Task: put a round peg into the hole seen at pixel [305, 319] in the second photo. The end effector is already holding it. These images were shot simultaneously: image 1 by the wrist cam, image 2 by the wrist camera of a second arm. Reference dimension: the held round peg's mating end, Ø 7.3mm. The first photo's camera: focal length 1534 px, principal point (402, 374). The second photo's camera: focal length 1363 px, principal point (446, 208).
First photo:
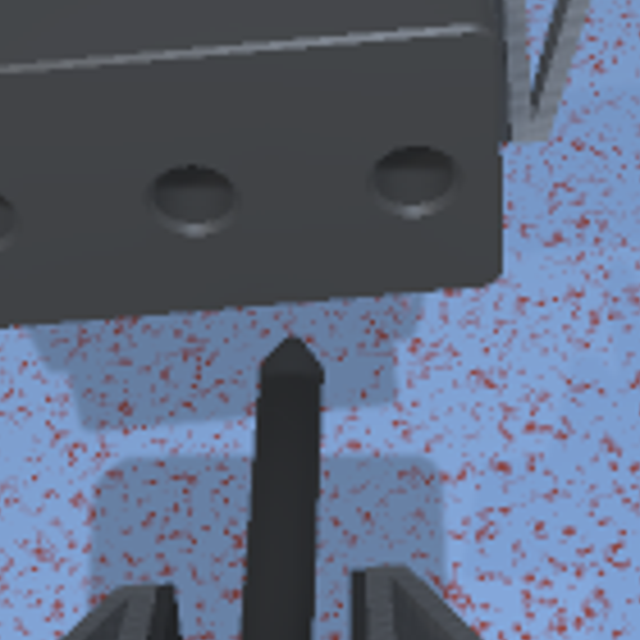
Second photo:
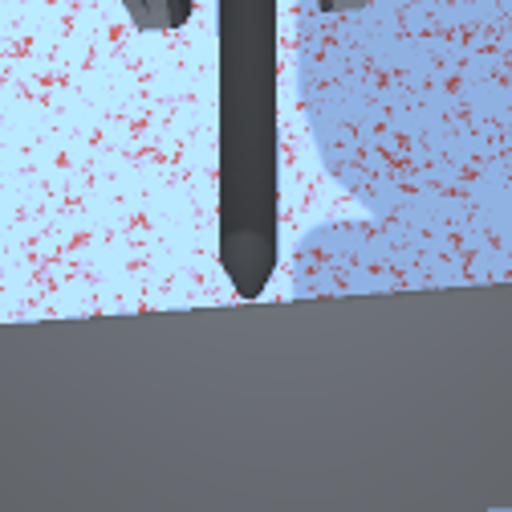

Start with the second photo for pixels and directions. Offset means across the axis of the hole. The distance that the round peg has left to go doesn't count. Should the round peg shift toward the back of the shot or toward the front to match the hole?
Toward the front

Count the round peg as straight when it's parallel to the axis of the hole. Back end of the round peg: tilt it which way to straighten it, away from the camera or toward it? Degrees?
Away from the camera, 2°

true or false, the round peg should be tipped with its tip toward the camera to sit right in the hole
true
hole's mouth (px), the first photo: (193, 201)
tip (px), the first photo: (293, 342)
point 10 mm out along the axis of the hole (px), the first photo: (190, 269)
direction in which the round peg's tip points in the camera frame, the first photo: [0.00, -0.76, 0.65]
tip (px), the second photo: (250, 297)
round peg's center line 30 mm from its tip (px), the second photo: (247, 61)
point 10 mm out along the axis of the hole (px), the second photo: (299, 229)
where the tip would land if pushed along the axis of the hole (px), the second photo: (252, 338)
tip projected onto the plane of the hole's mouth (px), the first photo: (292, 308)
